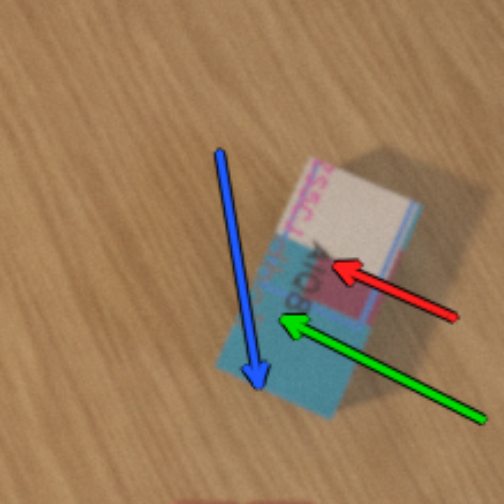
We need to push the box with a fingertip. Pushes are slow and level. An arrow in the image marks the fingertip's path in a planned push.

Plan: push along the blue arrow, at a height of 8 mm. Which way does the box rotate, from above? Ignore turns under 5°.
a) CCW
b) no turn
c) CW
a
